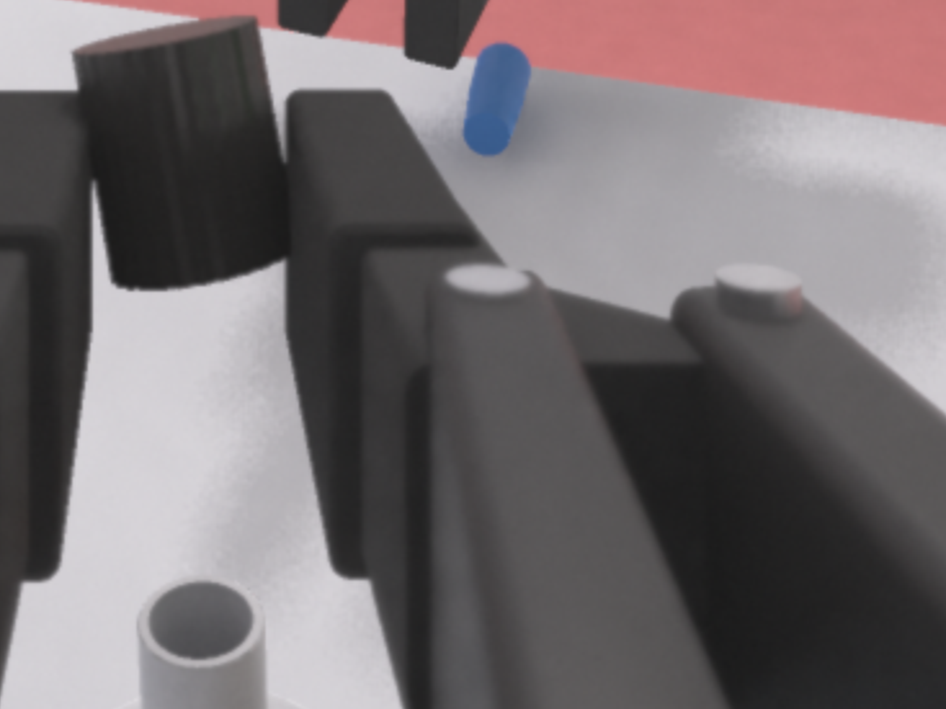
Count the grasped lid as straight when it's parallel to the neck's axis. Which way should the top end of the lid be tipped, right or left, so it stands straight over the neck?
It should be tipped right.
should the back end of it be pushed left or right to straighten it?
right
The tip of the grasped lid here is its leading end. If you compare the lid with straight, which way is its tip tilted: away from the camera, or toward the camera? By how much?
Toward the camera, 17 degrees
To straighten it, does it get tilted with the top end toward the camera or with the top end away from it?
Top toward
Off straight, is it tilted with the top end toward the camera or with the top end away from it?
Top away
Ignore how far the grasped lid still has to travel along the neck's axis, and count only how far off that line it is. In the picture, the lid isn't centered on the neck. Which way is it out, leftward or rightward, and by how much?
Rightward, 1.5 mm
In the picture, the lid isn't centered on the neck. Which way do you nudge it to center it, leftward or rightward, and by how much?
Leftward, 1.5 mm
